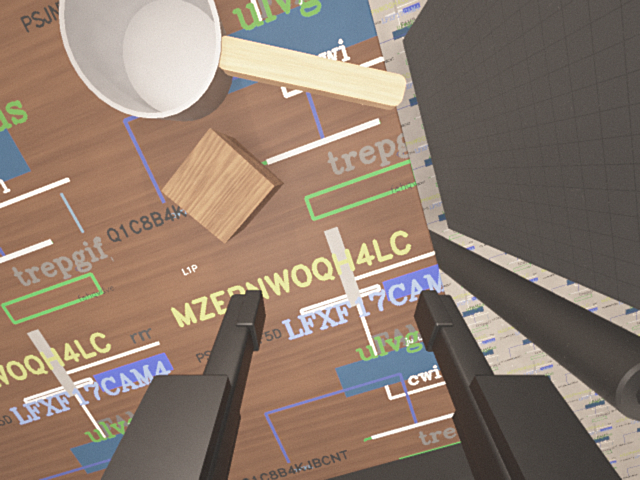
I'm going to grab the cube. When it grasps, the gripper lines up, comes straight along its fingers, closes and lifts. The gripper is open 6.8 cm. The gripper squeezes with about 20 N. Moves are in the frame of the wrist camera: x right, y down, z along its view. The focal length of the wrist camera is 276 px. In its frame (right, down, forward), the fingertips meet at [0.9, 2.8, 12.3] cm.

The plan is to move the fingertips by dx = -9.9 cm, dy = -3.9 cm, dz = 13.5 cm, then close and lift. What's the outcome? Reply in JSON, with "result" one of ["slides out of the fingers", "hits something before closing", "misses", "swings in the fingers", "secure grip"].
{"result": "slides out of the fingers"}

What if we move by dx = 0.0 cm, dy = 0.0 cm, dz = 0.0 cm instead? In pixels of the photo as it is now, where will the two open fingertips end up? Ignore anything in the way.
[264, 303] and [416, 303]

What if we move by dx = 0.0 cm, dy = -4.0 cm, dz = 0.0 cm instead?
[264, 212] and [416, 213]

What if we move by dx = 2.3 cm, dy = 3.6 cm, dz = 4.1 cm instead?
[316, 348] and [430, 348]

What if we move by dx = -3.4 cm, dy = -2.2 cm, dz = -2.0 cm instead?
[161, 256] and [343, 257]

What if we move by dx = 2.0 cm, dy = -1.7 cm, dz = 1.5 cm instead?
[309, 262] and [445, 262]

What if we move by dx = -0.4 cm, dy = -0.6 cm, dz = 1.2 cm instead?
[261, 285] and [400, 285]

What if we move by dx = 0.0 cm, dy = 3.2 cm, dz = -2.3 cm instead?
[251, 407] and [438, 407]

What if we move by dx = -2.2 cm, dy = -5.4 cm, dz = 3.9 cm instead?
[240, 195] and [356, 195]
